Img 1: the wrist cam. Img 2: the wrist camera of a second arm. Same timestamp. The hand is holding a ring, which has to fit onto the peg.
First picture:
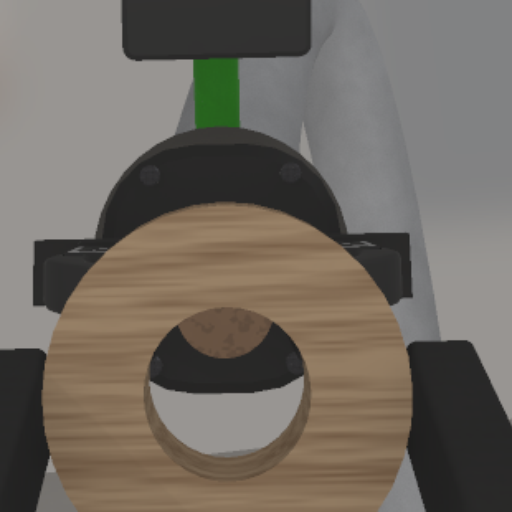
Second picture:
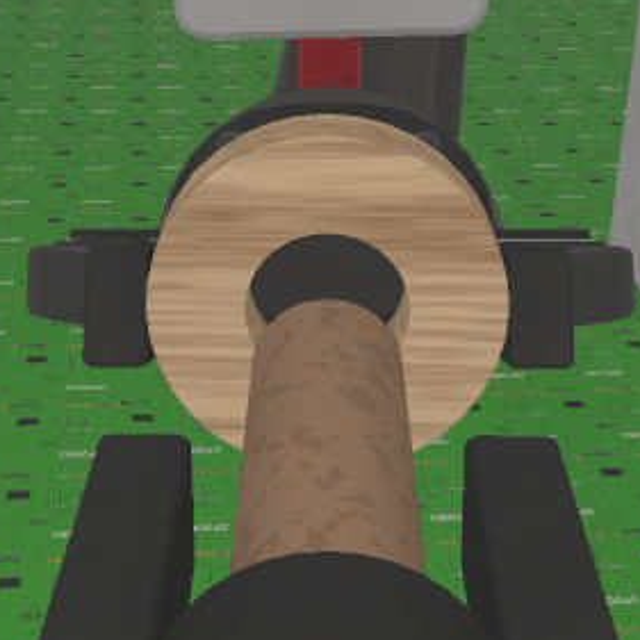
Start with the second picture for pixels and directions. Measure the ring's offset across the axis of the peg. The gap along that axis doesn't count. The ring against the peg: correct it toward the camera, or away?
toward the camera
